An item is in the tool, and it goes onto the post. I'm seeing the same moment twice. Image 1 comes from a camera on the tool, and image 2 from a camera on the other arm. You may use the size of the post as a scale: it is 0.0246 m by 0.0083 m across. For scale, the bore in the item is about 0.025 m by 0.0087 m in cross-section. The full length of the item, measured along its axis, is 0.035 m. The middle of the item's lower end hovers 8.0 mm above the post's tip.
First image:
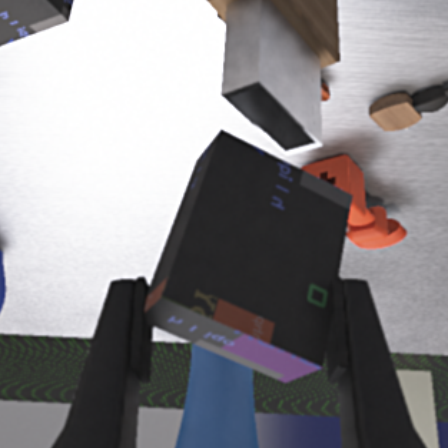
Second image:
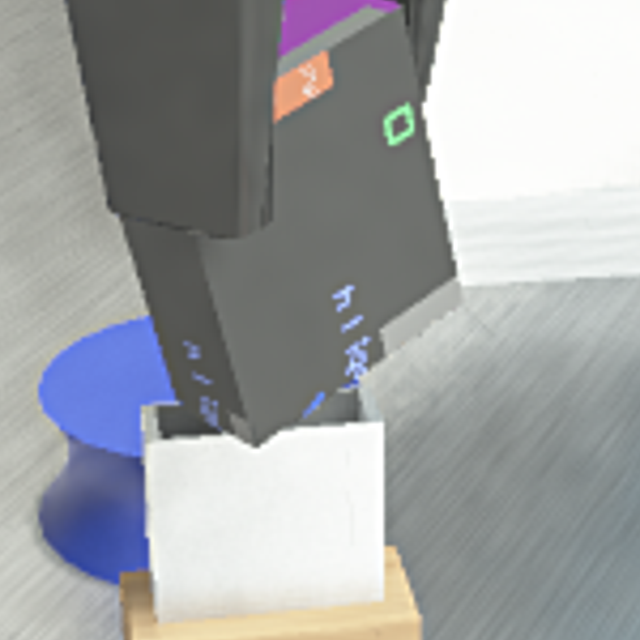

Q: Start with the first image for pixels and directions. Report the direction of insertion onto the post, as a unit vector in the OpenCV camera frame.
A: [0.04, -0.86, 0.51]

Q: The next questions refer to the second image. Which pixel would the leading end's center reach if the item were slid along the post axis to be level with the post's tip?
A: (324, 424)

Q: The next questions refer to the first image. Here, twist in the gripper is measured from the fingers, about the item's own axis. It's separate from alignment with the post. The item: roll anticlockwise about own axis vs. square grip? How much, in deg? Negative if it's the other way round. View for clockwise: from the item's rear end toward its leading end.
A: -26

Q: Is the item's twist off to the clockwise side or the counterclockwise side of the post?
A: counterclockwise

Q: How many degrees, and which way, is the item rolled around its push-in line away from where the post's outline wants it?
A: 32° counterclockwise.

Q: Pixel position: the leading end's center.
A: (273, 176)

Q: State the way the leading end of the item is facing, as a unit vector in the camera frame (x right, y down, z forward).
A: [0.24, -0.77, 0.59]

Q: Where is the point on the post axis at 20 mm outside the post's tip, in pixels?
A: (272, 215)

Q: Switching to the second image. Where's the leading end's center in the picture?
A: (323, 355)

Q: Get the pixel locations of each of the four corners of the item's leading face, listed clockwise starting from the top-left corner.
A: (178, 408), (383, 268), (464, 304), (256, 451)

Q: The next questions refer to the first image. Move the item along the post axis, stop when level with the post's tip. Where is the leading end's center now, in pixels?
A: (274, 141)

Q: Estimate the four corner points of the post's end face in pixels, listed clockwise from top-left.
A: (219, 95), (258, 81), (322, 145), (286, 155)

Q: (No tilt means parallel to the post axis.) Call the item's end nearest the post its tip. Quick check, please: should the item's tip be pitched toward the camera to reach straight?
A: Yes

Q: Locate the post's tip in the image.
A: (273, 121)

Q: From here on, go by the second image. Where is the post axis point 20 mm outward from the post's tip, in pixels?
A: (255, 239)

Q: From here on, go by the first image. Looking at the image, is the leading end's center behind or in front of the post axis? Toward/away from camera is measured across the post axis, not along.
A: behind

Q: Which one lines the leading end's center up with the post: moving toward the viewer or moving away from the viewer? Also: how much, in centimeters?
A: 0.71 cm toward

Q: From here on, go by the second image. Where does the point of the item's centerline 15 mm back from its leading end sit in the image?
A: (291, 233)

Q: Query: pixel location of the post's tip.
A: (261, 413)

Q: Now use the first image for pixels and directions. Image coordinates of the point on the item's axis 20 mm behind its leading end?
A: (249, 264)

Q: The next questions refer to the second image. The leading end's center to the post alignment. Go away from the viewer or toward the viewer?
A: away

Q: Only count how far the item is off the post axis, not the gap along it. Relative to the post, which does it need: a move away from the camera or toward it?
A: away

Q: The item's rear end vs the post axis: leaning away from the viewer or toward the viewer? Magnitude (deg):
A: 8° toward

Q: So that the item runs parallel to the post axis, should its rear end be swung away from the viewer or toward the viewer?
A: away
